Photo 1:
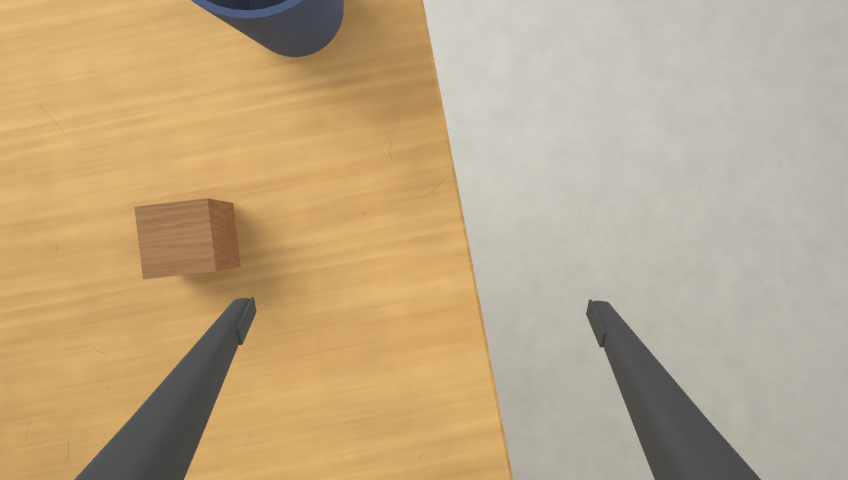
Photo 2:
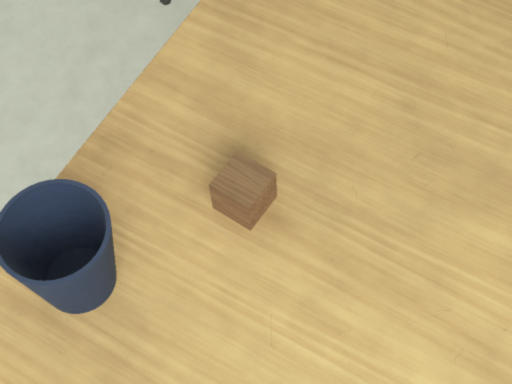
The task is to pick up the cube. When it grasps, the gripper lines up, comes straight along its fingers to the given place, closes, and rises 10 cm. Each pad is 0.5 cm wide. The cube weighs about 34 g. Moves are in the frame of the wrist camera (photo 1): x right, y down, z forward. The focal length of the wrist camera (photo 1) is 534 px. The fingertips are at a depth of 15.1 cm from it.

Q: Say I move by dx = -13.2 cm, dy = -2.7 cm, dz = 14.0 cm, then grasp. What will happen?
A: It's held firmly, and lifts cleanly.

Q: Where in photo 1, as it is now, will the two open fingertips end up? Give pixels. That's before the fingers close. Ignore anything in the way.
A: [93, 224] and [266, 225]
